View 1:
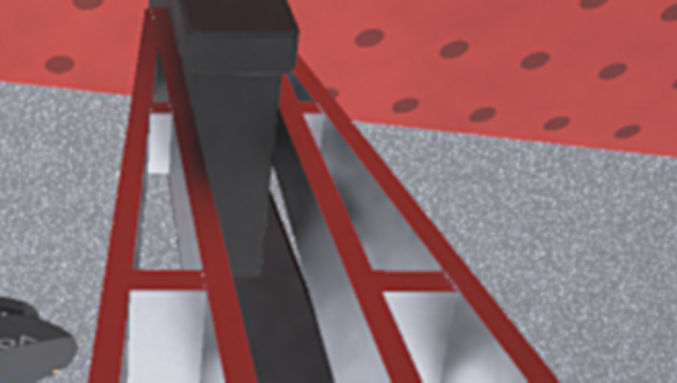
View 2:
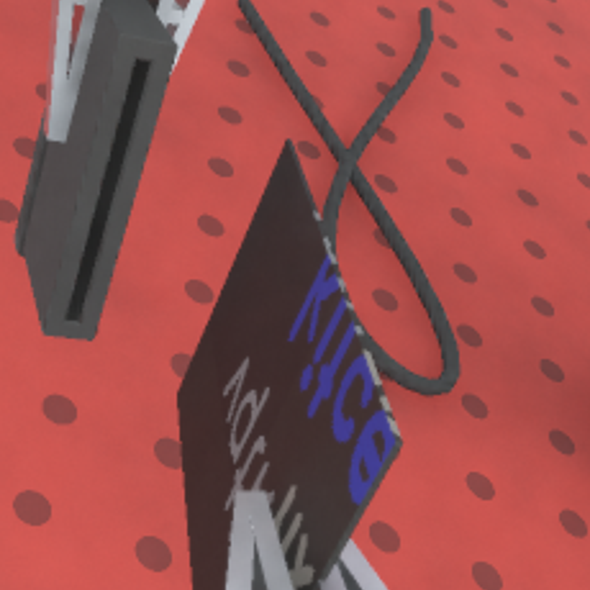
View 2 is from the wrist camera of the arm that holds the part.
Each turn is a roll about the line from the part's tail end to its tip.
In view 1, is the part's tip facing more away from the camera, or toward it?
Toward
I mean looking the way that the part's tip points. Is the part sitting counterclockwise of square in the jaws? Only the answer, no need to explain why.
No
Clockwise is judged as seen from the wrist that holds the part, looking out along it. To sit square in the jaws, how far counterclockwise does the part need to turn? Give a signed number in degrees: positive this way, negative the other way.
18
